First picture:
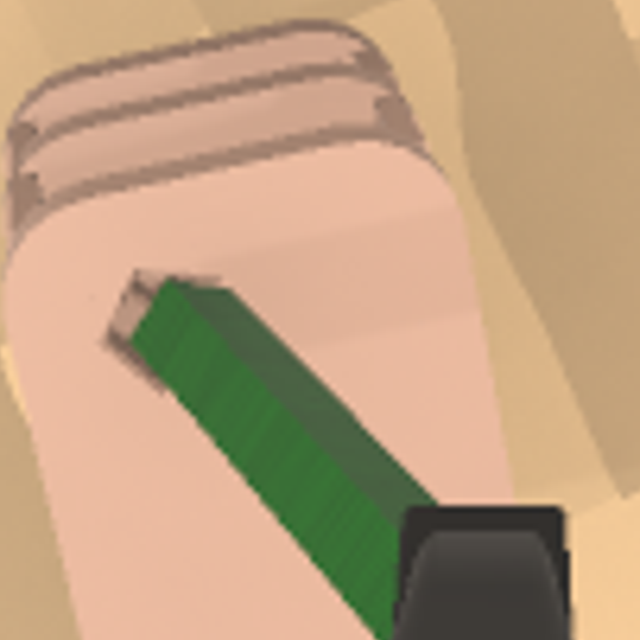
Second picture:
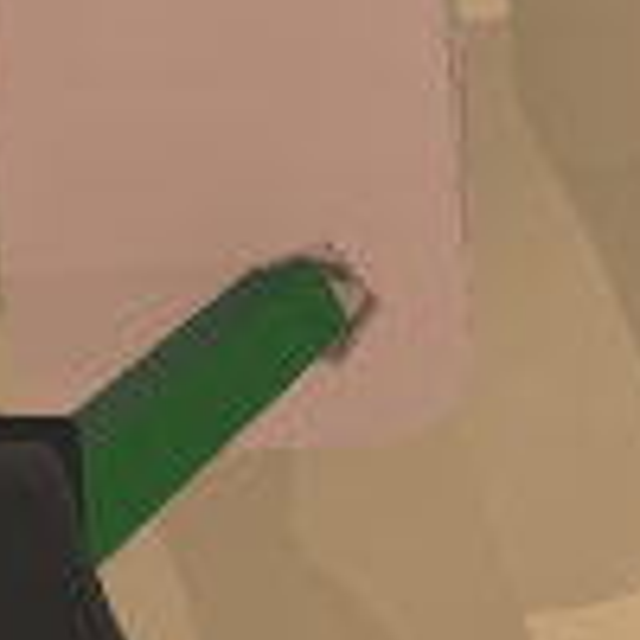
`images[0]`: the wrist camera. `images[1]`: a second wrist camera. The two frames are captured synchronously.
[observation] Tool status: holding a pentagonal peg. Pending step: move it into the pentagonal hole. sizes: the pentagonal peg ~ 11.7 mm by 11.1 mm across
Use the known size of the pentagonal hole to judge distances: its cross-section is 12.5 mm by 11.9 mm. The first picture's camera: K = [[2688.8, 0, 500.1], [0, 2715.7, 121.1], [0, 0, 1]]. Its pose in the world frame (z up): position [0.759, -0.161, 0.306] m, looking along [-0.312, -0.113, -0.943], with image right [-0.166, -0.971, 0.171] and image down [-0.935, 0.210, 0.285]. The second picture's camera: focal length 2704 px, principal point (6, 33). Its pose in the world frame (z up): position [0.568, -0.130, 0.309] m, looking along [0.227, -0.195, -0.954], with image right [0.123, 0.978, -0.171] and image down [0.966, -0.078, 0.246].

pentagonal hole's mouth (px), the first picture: (170, 328)
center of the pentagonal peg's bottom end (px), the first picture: (186, 330)
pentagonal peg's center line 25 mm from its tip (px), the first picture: (272, 426)
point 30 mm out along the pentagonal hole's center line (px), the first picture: (189, 447)
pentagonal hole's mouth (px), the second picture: (309, 306)
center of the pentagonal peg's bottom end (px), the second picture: (293, 312)
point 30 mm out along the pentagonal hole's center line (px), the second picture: (288, 419)
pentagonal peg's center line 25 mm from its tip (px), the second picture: (207, 389)
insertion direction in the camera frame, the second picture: [0.17, -0.25, 0.95]
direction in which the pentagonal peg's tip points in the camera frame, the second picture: [0.42, -0.19, 0.89]
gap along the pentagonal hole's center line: 1.5 mm
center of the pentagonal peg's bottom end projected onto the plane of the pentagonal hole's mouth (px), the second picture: (294, 307)
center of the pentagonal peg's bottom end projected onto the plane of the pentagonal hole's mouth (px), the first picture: (185, 325)
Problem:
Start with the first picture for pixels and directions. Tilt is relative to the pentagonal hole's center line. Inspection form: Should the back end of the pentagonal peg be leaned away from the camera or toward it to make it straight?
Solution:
The back end should be leaned 3° toward the camera.
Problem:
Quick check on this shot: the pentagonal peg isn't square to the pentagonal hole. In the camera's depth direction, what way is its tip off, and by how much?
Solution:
Toward the camera, 3°
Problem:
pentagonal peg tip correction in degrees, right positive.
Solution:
15
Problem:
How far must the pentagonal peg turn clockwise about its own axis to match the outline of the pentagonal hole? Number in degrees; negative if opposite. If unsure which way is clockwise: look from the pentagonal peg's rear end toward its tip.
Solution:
-10
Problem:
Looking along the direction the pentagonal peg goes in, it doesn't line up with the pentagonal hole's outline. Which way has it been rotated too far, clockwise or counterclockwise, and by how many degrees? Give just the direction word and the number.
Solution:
clockwise 10
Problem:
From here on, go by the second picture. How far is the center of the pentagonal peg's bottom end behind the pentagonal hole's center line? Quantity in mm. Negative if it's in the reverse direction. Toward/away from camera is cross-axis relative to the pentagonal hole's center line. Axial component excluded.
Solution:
0.4
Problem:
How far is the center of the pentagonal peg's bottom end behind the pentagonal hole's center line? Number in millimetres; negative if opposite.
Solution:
0.4
